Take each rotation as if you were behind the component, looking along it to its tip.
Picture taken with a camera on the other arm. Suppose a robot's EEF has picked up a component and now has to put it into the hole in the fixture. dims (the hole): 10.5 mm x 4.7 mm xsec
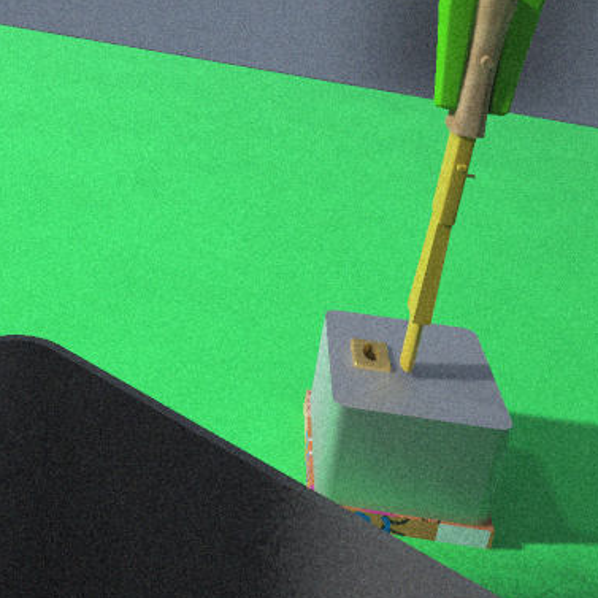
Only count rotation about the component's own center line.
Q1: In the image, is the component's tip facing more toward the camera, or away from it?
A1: away
